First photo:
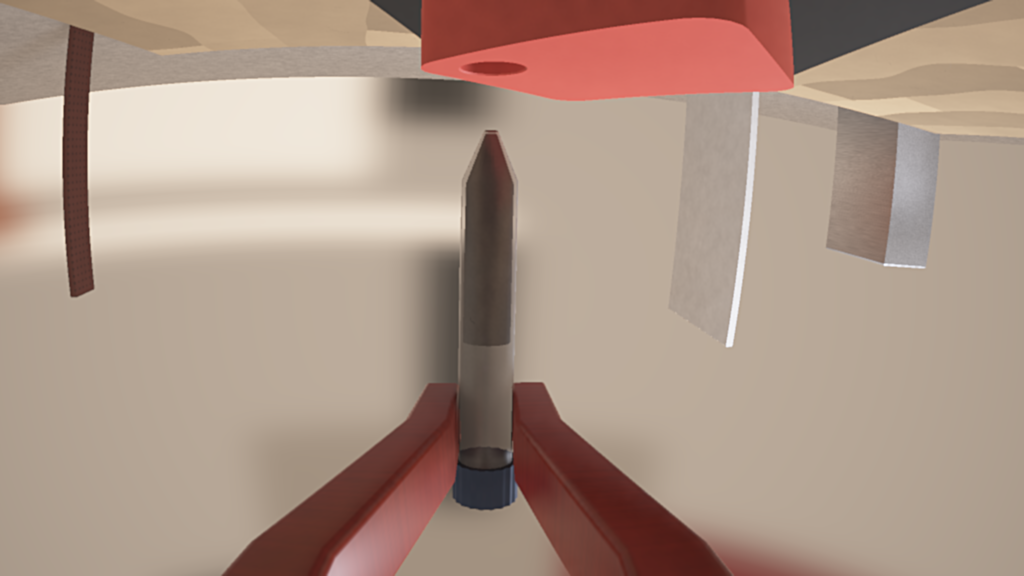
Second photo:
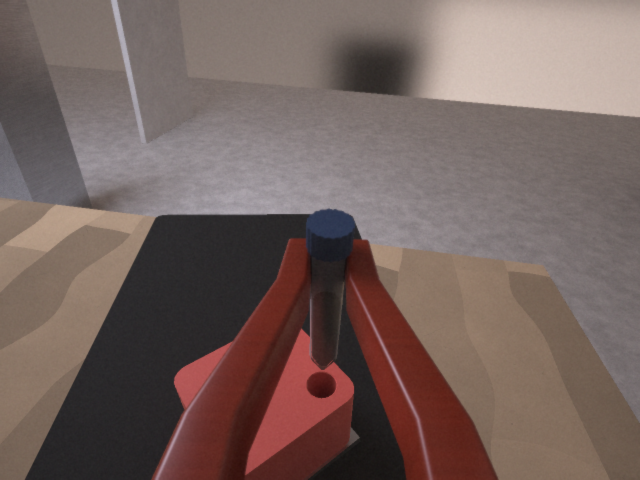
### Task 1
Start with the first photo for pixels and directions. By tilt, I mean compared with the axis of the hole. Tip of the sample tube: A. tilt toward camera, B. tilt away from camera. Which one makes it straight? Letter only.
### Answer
A
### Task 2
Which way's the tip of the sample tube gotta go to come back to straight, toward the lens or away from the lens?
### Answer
Toward
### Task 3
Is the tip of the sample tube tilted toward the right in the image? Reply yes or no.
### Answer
yes
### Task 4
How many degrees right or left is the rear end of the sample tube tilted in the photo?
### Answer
2° left.
